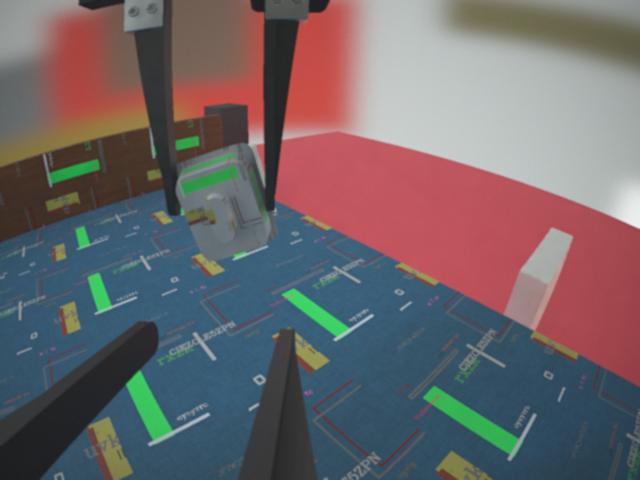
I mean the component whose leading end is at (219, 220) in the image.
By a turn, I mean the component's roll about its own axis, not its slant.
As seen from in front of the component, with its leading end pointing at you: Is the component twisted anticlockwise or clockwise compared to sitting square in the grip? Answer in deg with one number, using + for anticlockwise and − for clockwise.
15
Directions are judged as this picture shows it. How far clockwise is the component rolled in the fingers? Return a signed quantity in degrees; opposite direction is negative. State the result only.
-15
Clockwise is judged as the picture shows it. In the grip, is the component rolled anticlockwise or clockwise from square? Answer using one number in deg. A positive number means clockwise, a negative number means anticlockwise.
-15
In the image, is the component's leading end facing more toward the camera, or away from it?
toward
